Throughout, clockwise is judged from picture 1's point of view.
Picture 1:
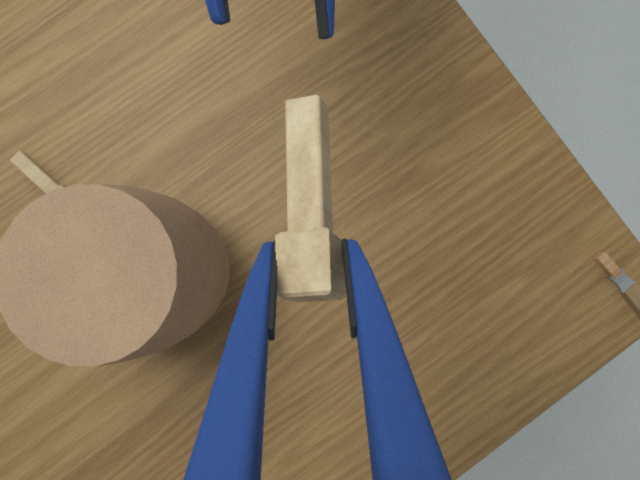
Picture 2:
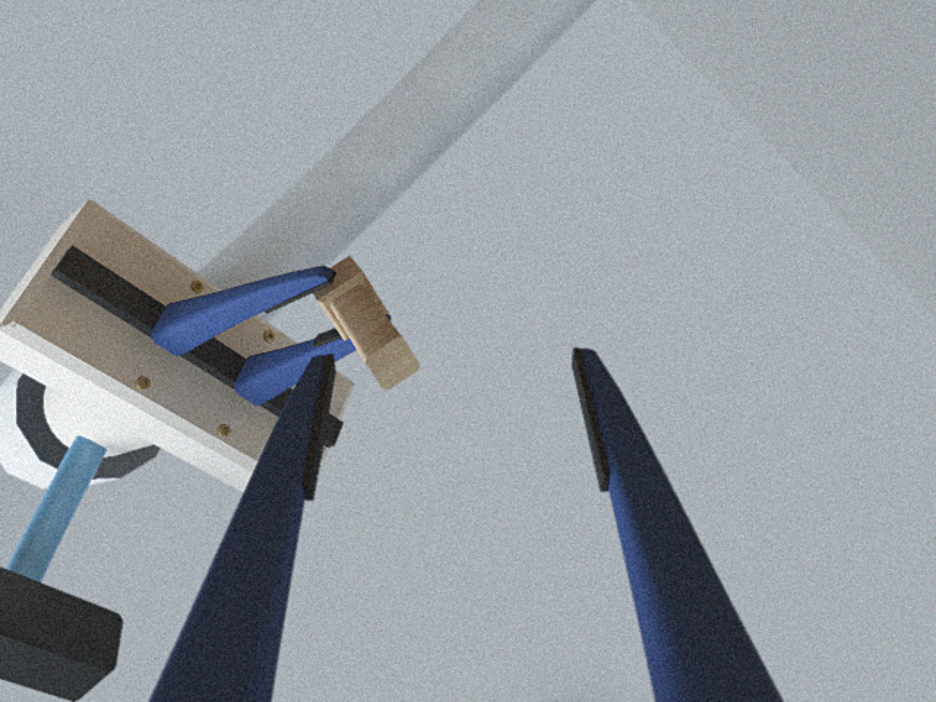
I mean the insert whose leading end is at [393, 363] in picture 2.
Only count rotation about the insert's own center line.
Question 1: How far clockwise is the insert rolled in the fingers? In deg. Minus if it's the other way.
-18.1
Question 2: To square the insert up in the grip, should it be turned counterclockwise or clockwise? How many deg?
Clockwise, 18.1°
